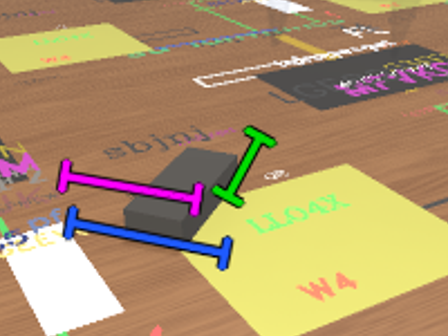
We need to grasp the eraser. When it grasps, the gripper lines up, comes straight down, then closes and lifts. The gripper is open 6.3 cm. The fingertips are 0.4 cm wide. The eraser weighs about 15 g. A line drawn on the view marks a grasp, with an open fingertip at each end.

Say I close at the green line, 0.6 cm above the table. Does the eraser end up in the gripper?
No.
